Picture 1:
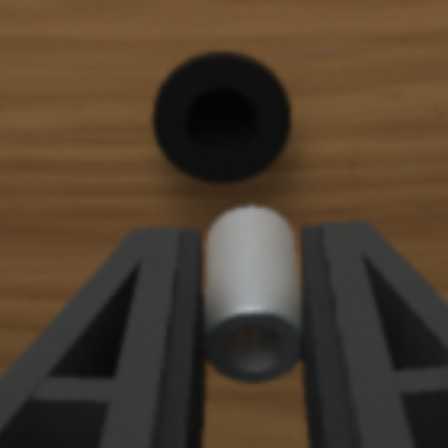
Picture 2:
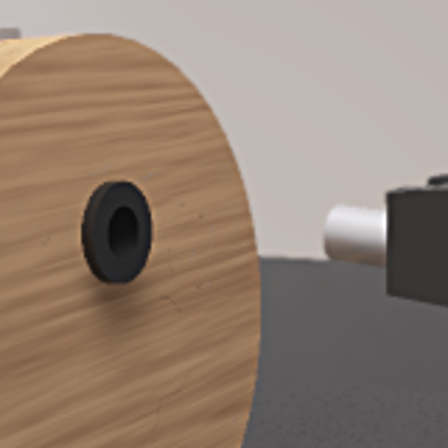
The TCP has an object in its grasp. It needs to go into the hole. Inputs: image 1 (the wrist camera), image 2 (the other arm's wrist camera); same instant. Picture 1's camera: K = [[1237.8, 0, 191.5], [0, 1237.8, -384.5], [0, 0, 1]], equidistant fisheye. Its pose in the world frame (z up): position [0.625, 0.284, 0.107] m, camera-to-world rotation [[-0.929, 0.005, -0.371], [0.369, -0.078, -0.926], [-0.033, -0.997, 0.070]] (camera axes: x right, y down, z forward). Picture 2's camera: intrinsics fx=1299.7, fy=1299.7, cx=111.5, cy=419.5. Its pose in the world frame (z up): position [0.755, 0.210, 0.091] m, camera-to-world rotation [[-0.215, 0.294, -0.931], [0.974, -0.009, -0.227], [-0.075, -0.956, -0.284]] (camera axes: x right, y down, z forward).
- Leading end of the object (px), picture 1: (250,243)
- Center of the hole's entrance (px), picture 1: (221,121)
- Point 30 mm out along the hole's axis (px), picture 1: (217,242)
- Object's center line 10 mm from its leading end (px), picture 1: (252,312)
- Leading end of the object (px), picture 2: (335,232)
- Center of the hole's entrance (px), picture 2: (123,232)
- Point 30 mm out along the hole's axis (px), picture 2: (316,239)
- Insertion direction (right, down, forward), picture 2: [-0.81, -0.11, 0.58]
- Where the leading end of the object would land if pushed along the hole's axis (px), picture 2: (134,226)
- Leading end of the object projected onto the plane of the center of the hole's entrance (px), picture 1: (247,116)

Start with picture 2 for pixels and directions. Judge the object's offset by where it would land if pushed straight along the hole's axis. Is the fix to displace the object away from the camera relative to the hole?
No

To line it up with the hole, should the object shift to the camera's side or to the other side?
the camera's side

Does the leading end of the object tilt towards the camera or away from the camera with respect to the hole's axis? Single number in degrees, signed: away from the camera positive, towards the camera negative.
-1
